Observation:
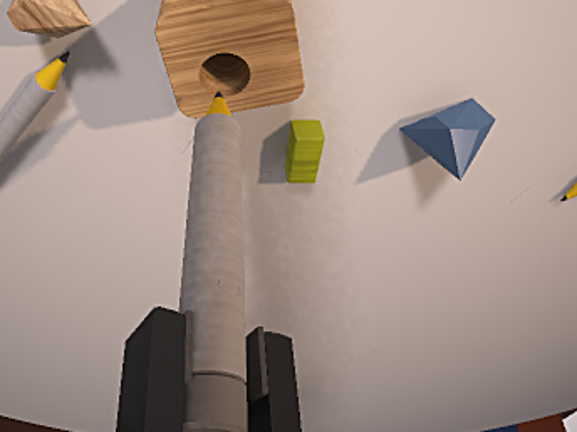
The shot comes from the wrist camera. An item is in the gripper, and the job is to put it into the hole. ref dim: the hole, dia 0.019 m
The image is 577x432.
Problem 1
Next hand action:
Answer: Move the item 2.3 mm right. Then guide it straight in.
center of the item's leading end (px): [218, 93]
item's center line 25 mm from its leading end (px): [217, 138]
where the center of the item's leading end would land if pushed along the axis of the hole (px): [218, 73]
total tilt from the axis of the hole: 2 degrees
